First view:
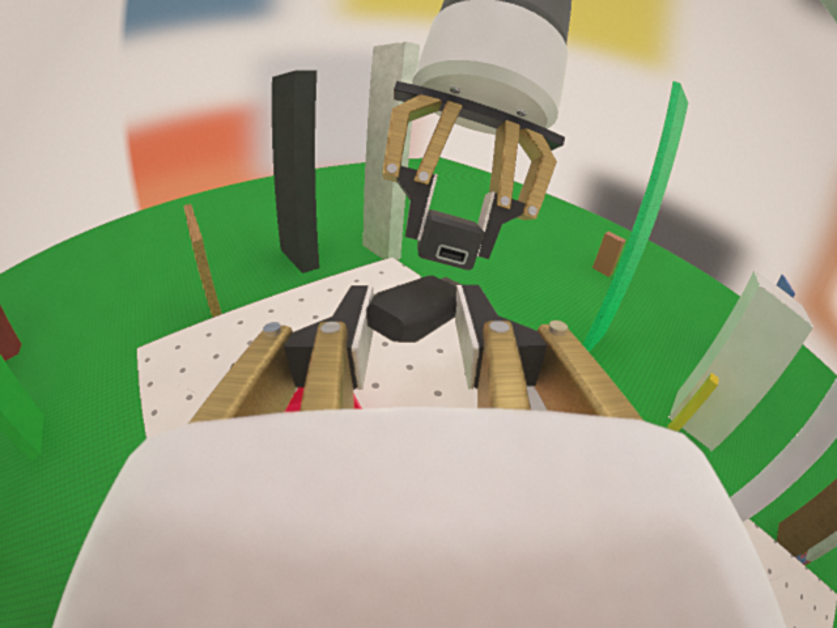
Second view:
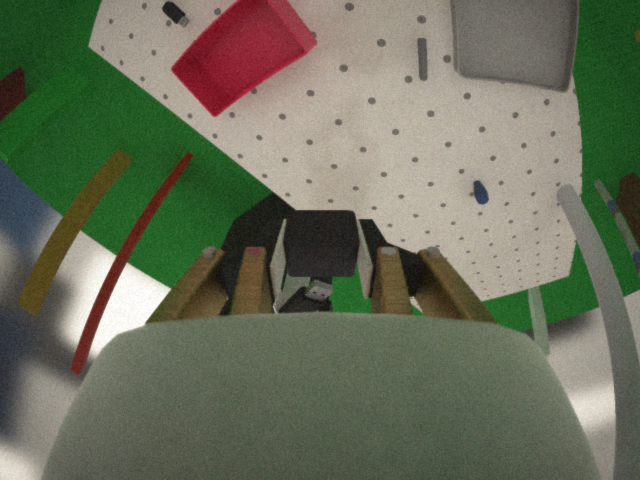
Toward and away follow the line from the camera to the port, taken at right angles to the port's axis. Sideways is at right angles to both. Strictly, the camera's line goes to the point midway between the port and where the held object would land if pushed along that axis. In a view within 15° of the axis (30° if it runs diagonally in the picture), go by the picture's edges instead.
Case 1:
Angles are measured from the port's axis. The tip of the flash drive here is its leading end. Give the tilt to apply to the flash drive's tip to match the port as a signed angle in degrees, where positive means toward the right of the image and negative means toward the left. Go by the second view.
-32°
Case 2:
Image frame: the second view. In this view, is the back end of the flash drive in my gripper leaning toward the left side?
Yes
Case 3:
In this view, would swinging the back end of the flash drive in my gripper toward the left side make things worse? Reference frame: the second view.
Yes
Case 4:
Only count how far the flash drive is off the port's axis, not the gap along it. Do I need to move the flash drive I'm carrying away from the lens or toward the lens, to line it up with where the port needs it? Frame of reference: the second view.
I need to move it toward the lens.
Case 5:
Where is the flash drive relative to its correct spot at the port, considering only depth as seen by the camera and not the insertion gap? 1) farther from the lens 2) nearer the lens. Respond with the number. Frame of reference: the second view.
1
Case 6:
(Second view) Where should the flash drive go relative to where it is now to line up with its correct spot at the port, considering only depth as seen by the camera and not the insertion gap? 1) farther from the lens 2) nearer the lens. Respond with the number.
2
